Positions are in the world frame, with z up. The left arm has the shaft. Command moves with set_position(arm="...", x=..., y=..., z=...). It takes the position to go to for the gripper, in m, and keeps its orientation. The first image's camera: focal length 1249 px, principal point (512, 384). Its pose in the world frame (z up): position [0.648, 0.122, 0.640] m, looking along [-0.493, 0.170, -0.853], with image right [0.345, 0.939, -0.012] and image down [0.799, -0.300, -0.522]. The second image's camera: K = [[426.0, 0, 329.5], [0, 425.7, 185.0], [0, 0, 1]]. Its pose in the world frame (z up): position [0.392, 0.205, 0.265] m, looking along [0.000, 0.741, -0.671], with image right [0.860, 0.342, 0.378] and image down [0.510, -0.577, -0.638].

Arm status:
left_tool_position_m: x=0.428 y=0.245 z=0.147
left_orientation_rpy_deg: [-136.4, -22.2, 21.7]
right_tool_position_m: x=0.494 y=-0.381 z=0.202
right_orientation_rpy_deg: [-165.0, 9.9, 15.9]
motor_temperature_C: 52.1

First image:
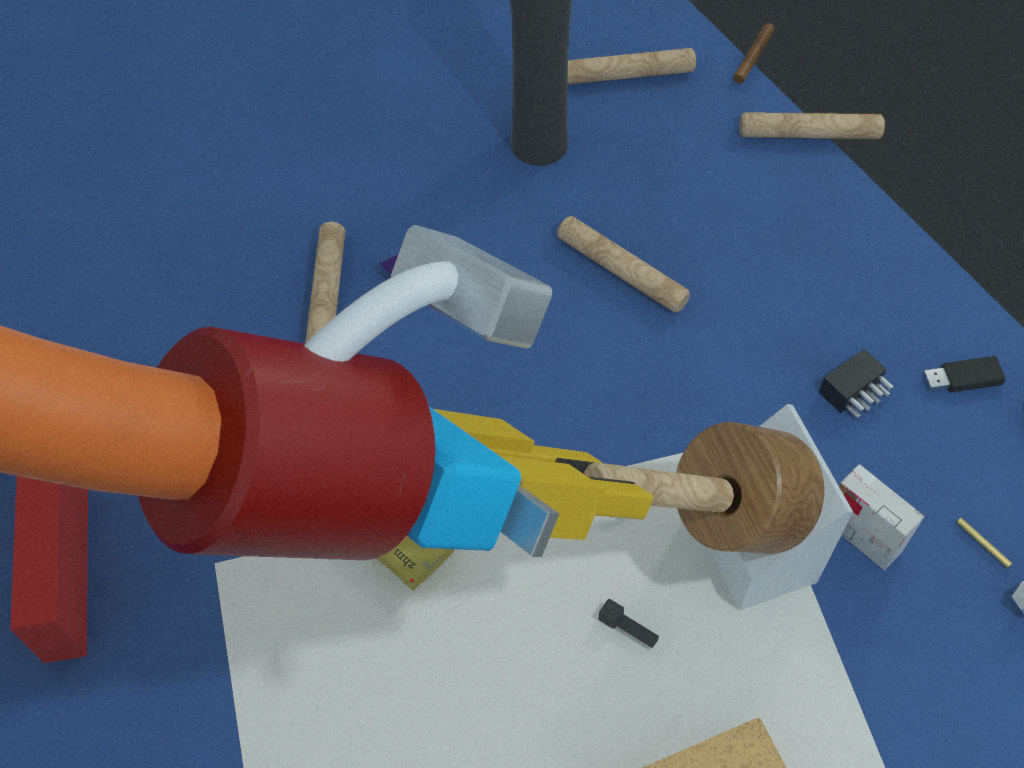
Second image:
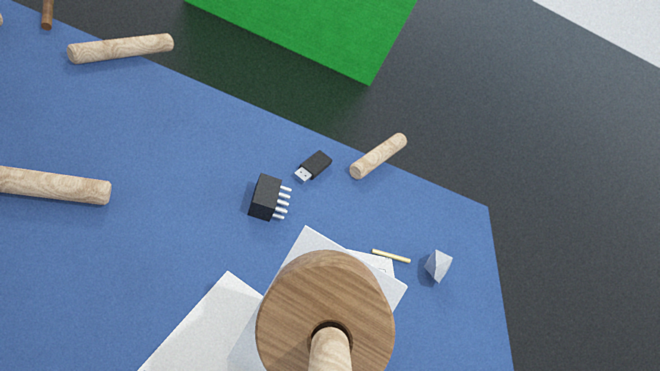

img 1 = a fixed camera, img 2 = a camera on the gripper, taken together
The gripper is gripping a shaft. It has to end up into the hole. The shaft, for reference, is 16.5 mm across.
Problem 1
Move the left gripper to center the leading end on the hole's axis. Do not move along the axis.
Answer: set_position(arm="left", x=0.428, y=0.245, z=0.147)

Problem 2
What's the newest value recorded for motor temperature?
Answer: 52.1 C
